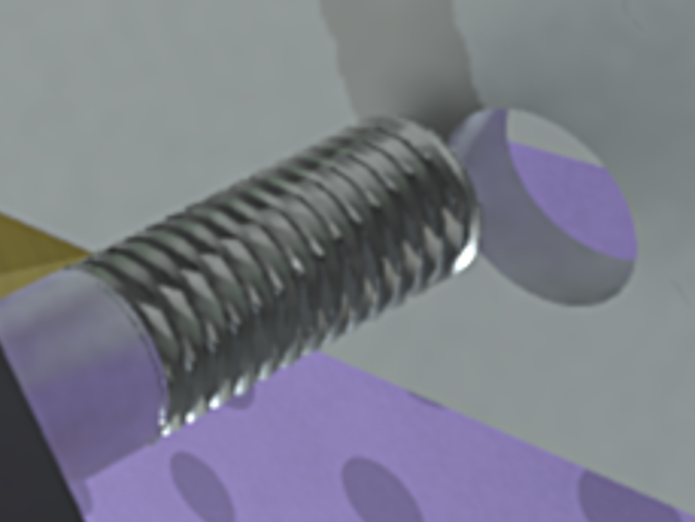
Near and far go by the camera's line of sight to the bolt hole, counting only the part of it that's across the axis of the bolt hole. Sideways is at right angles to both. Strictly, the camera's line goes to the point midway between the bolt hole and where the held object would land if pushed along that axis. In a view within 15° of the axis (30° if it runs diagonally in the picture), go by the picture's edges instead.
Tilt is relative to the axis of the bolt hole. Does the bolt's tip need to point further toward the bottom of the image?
No

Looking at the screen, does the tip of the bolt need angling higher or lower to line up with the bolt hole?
Higher

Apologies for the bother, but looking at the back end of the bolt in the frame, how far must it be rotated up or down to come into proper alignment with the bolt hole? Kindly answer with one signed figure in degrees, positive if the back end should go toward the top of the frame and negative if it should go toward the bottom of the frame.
-5°

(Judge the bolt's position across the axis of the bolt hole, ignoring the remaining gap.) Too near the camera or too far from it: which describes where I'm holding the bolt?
Too far from it.

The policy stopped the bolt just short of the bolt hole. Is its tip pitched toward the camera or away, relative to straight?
Its tip is pitched away from the camera.

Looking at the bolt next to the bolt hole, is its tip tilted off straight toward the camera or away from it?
Its tip is tilted off away from the camera.

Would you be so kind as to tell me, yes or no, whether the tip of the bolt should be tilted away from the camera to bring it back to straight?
No

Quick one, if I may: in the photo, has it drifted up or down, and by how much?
Up, 3.4 mm

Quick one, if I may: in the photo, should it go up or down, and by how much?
Down, 3.4 mm

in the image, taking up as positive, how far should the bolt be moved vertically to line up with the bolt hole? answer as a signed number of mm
-3.4 mm
